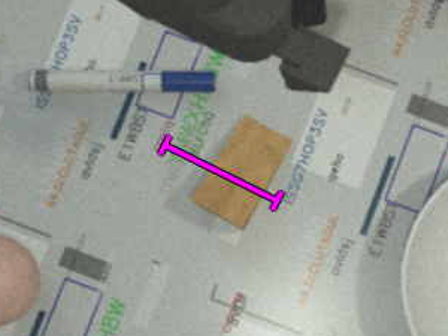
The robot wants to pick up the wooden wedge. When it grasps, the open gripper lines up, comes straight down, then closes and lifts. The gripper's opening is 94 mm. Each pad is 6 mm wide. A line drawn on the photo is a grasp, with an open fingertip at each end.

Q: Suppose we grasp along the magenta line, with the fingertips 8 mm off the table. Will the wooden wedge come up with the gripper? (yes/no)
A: yes
